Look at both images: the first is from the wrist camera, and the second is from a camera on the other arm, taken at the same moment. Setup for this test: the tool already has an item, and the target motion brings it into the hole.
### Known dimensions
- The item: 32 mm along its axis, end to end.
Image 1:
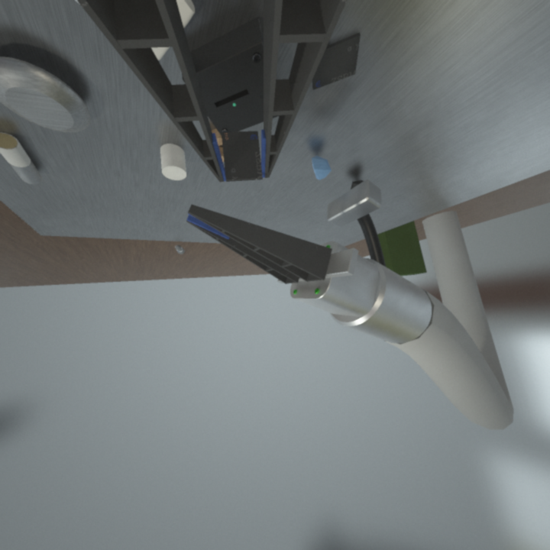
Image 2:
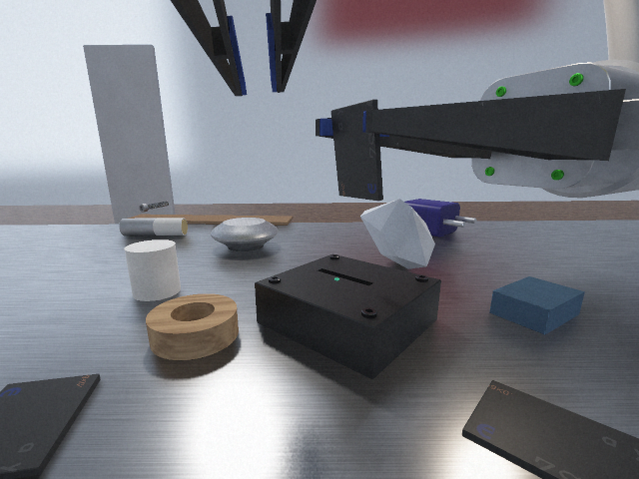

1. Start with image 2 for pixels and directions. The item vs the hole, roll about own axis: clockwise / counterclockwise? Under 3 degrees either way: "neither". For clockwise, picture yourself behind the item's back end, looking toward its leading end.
Clockwise
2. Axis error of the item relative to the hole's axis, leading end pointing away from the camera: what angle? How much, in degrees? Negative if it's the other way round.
2
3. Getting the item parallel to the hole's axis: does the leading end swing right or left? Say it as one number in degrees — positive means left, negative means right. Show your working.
Leading end at (359, 197)
30 mm back along its center line: (352, 111)
If it were straight, that would be at (362, 110)
The difference has a component of 9.9 px left
At about 2.92 px/mm, that's 9.9 / 2.92 = 3.4 mm
Its back end leans asin(3.4 / 30) = 7° that way, so its leading end points right
=> 7
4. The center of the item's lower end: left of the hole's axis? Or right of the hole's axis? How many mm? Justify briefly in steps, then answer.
Leading end at (359, 197), hole at (343, 276)
Gap along the axis ≈ 31.3 mm
Pushed straight in, it lands at (356, 276)
Its miss has a component of 13.0 px right
Scale that way ≈ 2.52 px/mm
Offset = 13.0 / 2.52 = 5.2 mm
=> Right, 5.2 mm
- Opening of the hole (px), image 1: (231, 98)
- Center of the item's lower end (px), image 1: (239, 132)
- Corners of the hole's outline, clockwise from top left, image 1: (213, 103), (247, 88), (249, 93), (216, 107)
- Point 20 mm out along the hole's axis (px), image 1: (234, 123)
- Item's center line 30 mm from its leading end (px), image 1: (244, 177)
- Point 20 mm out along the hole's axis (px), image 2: (345, 227)
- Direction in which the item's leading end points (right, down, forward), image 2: [0.13, 0.94, 0.31]
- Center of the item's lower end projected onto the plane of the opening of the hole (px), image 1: (234, 91)
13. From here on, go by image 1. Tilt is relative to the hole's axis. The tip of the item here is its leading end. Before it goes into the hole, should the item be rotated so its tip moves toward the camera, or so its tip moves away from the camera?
It should be rotated so its tip moves away from the camera.
